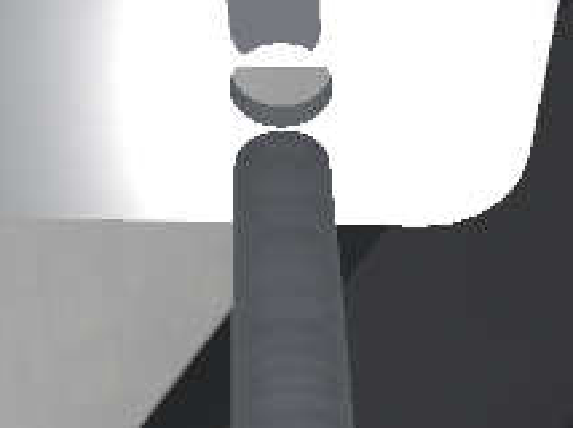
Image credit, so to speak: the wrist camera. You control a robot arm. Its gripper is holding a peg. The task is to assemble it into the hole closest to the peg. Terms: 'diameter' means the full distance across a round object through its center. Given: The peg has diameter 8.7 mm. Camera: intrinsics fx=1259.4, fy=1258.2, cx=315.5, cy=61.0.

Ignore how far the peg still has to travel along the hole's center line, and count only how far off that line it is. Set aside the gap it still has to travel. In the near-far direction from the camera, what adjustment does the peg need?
Move it nearer the camera.
